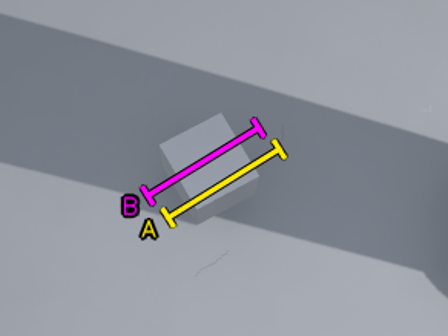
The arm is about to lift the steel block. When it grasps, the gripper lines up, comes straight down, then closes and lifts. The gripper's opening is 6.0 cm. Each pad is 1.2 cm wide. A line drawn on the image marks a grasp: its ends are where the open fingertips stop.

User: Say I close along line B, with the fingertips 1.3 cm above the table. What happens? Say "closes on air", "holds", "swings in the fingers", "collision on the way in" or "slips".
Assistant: holds
